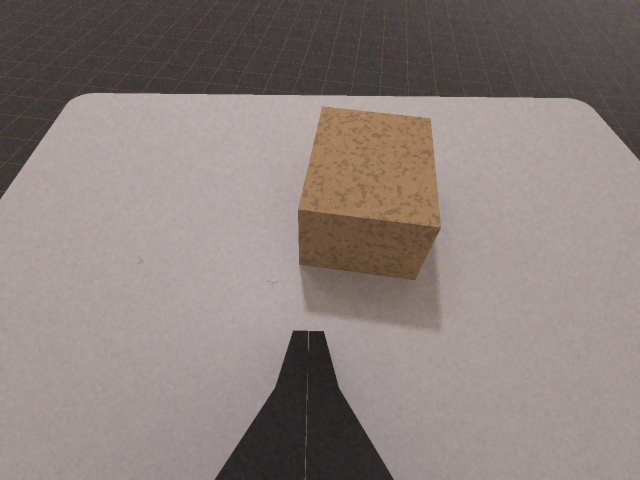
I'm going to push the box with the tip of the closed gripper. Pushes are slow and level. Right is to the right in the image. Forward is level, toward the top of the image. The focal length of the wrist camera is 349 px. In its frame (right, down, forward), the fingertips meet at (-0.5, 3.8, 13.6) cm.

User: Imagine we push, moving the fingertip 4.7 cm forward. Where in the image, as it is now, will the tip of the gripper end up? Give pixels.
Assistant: (310, 241)

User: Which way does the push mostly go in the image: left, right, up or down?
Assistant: up

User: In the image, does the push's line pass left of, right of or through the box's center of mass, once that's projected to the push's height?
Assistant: Left of it

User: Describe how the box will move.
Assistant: It slides, and turns clockwise by about 10° (seen from above).

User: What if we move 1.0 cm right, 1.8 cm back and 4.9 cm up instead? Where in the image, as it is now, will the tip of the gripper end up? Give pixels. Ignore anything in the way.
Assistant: (347, 333)
